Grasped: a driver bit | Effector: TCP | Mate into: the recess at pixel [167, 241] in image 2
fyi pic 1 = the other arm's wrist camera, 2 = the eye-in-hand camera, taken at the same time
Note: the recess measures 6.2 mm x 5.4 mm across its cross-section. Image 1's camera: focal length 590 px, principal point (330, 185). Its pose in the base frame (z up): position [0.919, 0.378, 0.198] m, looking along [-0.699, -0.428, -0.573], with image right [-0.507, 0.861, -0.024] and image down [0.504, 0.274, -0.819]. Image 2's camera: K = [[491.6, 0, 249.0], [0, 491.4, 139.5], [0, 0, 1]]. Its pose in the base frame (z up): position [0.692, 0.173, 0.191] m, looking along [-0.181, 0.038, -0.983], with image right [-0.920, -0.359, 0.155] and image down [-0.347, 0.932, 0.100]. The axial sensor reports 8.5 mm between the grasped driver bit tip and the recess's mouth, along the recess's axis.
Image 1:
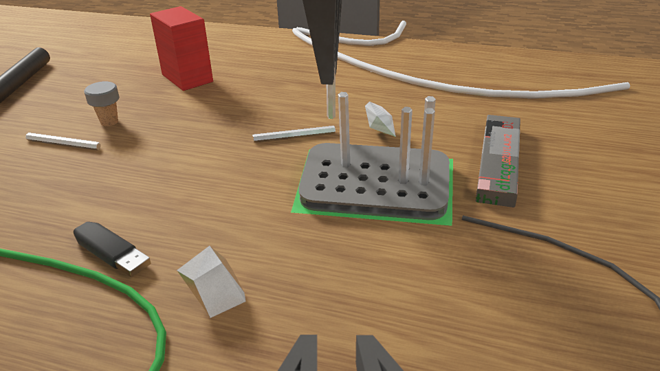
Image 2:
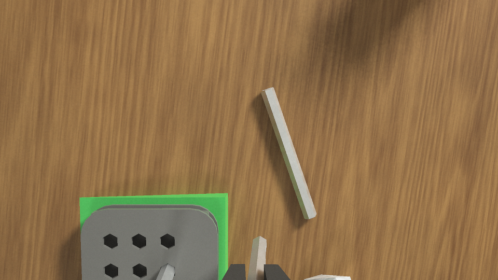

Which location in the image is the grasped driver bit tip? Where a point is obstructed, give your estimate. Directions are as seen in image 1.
(331, 116)
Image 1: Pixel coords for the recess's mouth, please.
(326, 162)
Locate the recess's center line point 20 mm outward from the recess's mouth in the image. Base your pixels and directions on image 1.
(324, 135)
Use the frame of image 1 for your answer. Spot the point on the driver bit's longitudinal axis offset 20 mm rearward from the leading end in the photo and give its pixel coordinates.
(330, 90)
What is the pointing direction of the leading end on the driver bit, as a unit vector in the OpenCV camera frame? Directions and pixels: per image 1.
[0.01, 0.68, 0.74]
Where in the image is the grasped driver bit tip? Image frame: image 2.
(259, 242)
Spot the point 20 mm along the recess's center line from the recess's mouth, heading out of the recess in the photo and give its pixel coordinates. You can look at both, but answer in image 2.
(158, 260)
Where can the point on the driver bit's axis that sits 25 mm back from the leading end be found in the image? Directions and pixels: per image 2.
(256, 272)
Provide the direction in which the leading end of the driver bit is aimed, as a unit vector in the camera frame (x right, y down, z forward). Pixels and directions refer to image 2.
[0.06, -0.15, 0.99]
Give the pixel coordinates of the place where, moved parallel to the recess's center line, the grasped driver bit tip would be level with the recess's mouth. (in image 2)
(258, 235)
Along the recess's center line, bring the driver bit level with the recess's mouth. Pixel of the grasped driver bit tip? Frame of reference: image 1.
(331, 127)
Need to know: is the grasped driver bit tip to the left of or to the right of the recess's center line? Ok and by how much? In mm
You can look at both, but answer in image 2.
right, 32.7 mm
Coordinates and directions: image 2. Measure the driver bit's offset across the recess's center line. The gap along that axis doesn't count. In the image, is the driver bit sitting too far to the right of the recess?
Yes
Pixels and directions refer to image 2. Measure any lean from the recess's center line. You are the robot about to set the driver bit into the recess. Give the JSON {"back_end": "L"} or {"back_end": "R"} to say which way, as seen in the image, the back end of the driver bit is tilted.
{"back_end": "L"}
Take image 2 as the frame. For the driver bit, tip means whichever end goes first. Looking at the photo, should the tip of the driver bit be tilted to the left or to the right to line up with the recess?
To the left.
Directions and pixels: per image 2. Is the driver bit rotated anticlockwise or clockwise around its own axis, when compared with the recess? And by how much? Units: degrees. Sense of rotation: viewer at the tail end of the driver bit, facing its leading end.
clockwise, 1°
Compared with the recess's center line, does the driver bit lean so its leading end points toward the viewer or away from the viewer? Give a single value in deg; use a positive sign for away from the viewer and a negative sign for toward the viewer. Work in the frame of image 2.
-3
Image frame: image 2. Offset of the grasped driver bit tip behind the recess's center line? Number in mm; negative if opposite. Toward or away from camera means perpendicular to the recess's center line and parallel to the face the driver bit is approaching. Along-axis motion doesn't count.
-8.0
